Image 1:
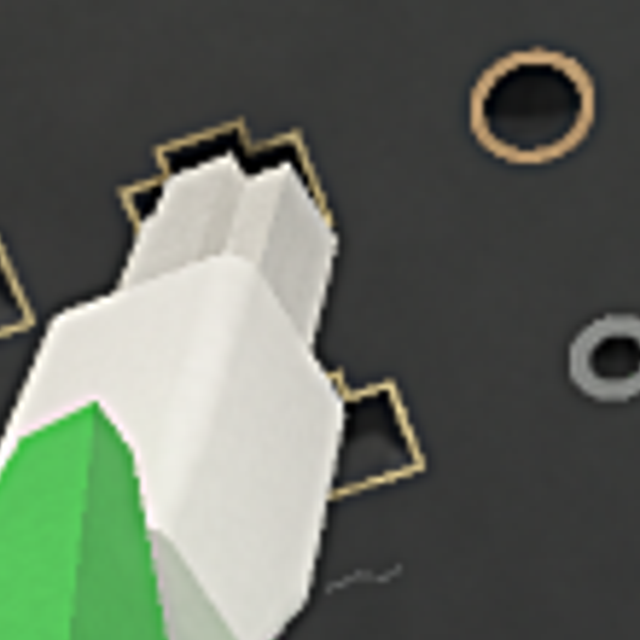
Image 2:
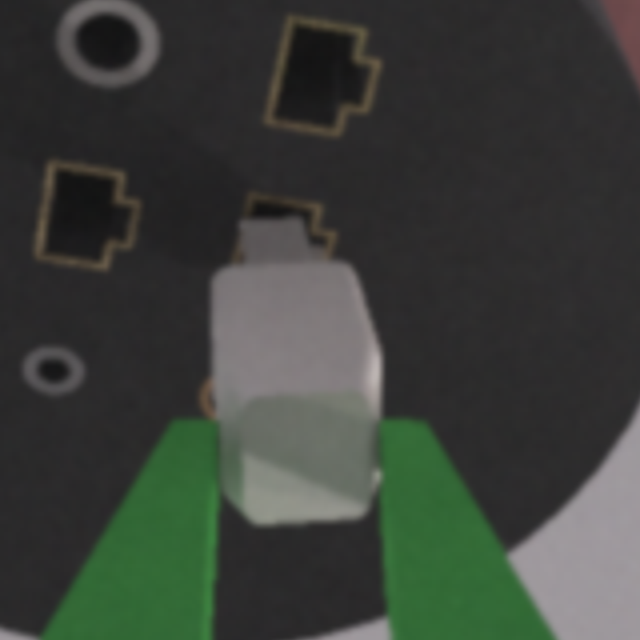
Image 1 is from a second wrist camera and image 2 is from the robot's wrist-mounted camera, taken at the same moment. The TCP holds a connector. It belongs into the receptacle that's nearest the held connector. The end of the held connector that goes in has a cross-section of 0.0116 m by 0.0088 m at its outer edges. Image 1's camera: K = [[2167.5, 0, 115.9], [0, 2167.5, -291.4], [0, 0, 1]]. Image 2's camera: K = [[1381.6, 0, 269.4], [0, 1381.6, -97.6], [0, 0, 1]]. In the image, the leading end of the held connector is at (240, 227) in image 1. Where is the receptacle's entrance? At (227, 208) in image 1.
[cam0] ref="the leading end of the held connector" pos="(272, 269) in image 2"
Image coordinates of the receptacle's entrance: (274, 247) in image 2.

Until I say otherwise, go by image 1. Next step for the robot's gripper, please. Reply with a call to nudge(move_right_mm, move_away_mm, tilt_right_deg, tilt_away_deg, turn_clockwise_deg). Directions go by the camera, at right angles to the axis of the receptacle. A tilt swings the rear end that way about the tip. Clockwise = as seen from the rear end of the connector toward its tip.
nudge(-0.7, 0.1, 15, -1, 12)
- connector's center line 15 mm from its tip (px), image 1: (197, 367)
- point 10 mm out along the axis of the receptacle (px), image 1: (239, 289)
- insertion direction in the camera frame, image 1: [-0.03, -0.32, 0.95]
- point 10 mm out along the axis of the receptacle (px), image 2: (273, 308)
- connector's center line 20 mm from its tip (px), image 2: (288, 359)
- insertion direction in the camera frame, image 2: [0.01, -0.41, 0.91]
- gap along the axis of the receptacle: 3 mm
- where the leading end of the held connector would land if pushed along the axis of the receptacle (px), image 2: (272, 252)
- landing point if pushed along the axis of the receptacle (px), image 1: (237, 205)
